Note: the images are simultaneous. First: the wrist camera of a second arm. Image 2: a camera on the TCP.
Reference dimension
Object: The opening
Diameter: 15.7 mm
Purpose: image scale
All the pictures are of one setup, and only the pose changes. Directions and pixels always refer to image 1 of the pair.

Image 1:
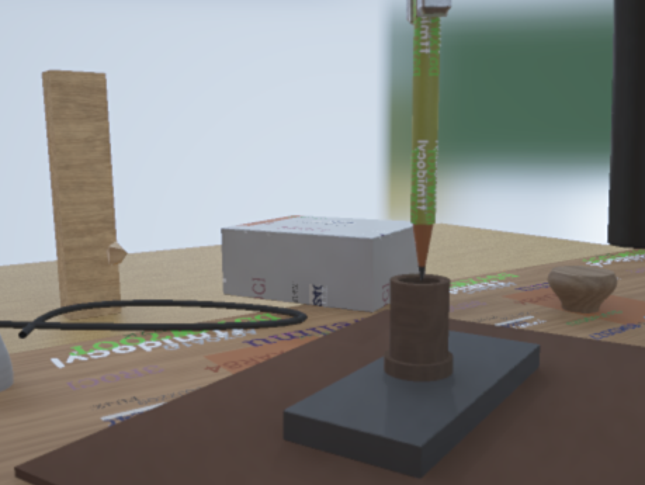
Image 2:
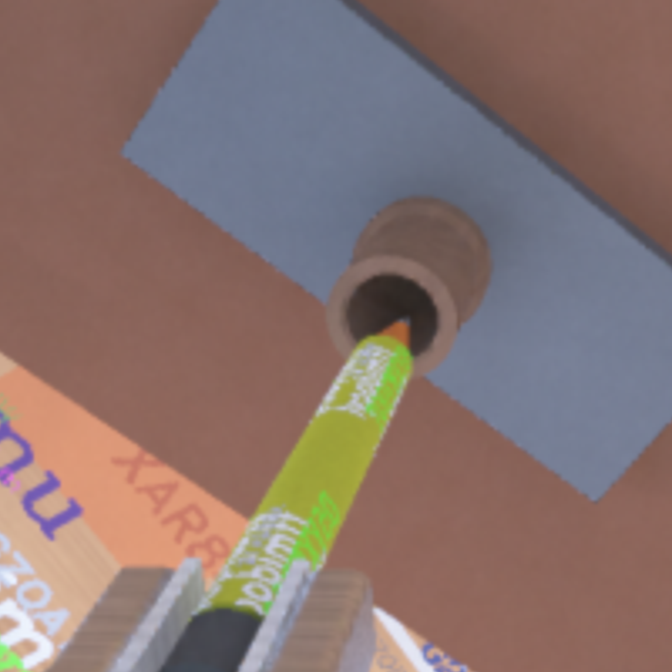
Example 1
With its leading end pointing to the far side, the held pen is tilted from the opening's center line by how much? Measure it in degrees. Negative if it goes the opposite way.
0
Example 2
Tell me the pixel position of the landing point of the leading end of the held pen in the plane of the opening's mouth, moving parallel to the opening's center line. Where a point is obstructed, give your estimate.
(421, 280)
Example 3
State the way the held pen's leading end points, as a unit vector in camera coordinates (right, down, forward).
[0.00, 0.98, 0.19]

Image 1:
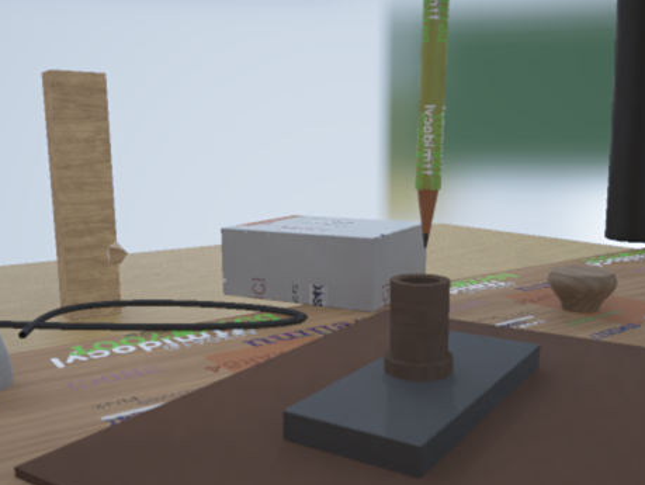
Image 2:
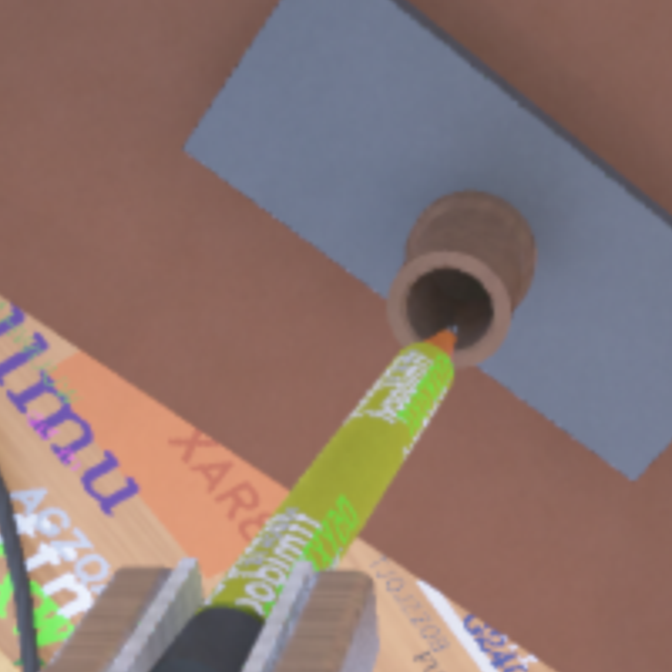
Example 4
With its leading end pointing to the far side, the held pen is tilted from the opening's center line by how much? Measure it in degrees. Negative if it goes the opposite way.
-5
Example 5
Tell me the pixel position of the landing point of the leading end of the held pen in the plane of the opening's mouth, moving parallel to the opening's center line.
(424, 280)
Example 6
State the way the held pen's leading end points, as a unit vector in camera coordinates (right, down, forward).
[-0.03, 0.99, 0.11]

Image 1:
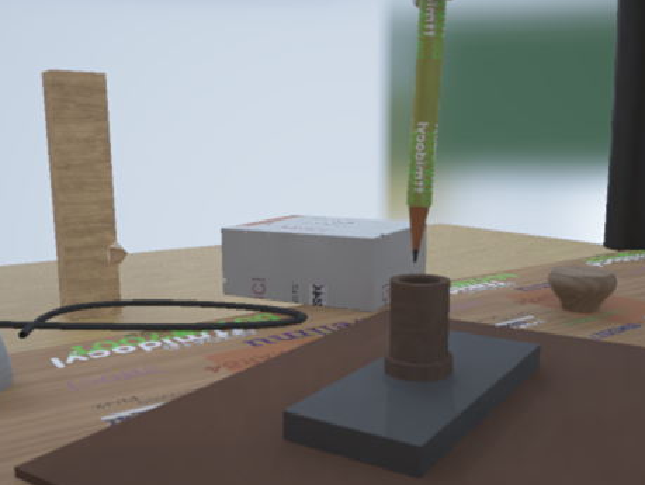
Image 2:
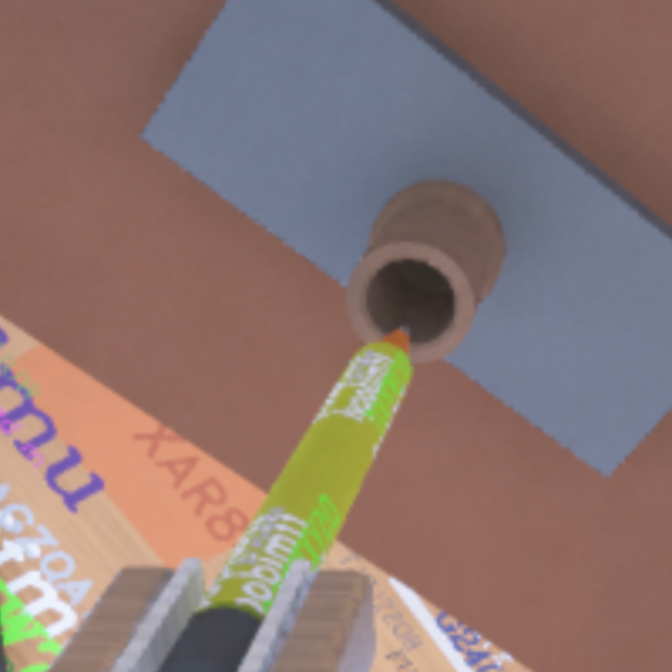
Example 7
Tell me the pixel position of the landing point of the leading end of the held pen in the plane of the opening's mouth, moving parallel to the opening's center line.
(414, 279)
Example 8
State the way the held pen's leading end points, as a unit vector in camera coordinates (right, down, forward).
[-0.05, 0.98, 0.19]

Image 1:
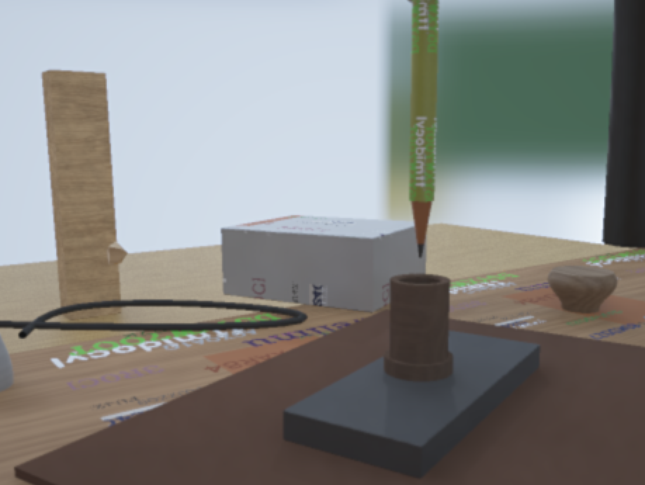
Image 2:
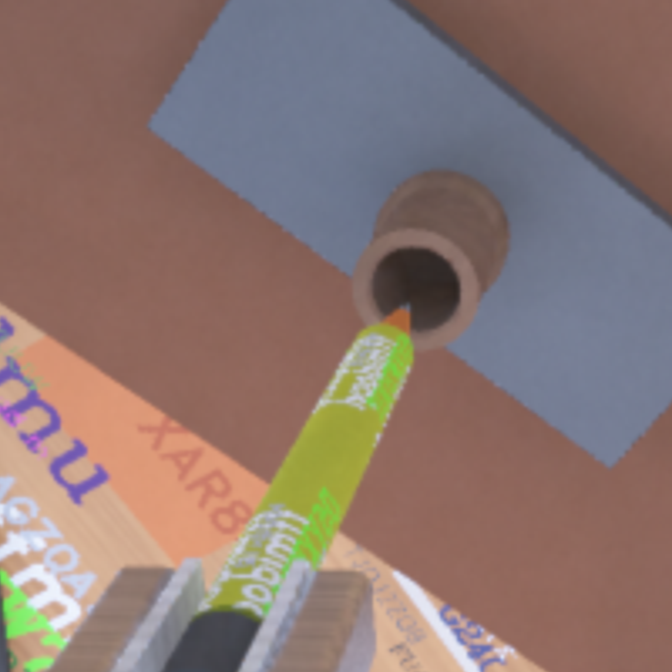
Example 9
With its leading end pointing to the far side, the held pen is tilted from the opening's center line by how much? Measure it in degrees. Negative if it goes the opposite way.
0
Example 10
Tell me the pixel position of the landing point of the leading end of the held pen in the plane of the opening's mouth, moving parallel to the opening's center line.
(420, 279)
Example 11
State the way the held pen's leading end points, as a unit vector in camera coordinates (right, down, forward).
[0.00, 0.98, 0.19]

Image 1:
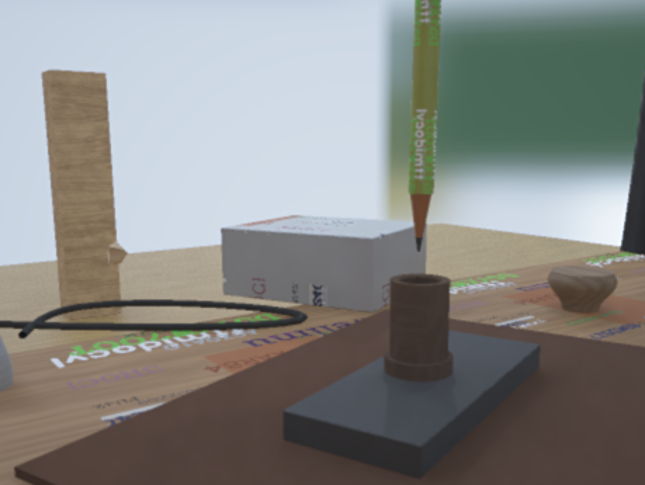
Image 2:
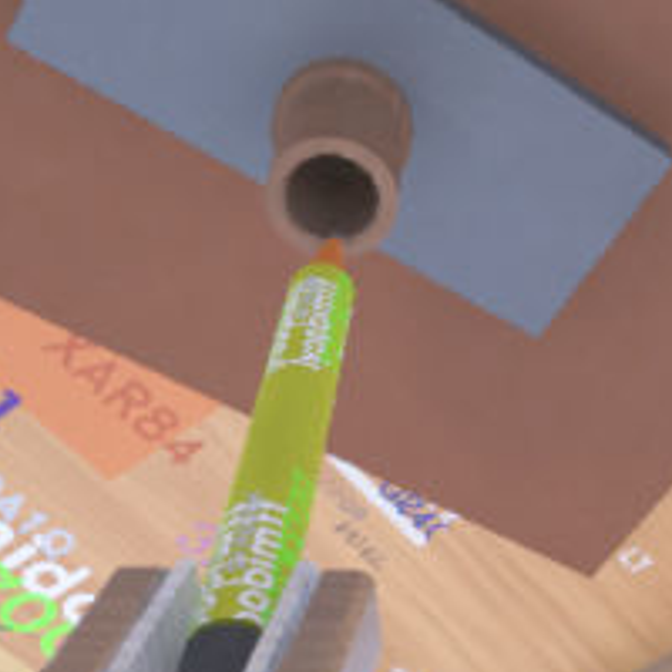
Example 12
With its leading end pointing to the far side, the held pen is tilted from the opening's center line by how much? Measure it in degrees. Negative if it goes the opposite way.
-2
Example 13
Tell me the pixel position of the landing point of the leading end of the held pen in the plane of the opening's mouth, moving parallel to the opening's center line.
(418, 279)
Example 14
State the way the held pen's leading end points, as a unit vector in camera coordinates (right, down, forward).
[-0.02, 0.99, 0.15]

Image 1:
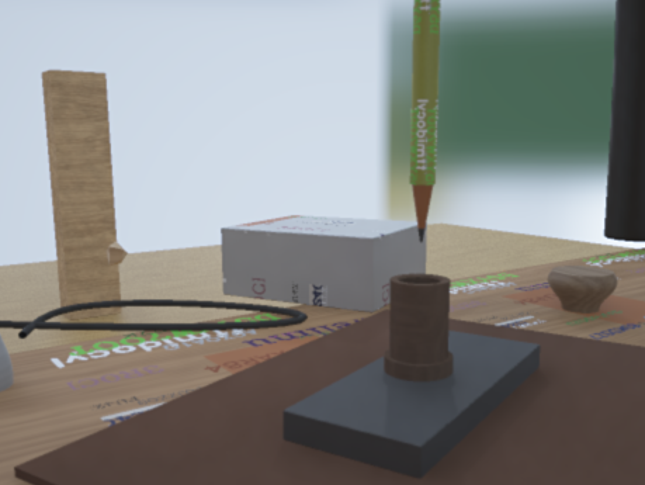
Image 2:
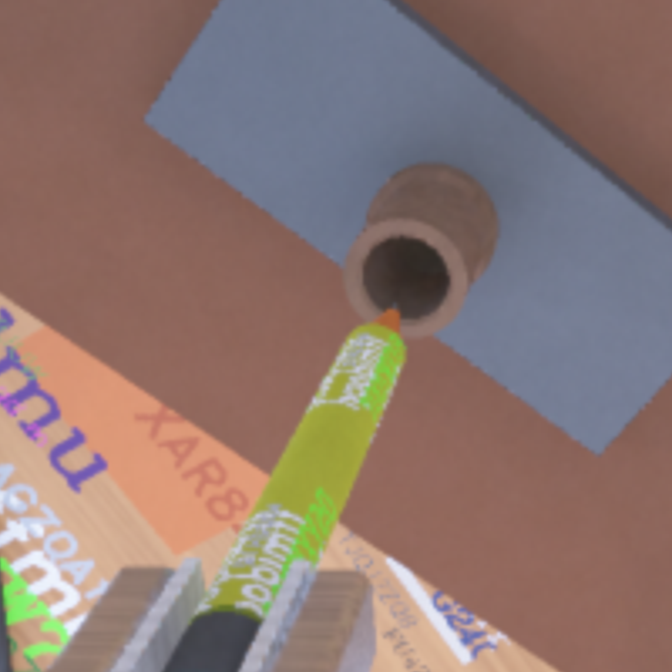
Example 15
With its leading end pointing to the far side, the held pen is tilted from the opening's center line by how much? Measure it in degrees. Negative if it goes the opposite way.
1
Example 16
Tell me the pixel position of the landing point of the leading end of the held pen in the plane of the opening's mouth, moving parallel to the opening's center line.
(420, 279)
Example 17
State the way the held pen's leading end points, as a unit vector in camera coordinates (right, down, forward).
[0.00, 0.98, 0.20]
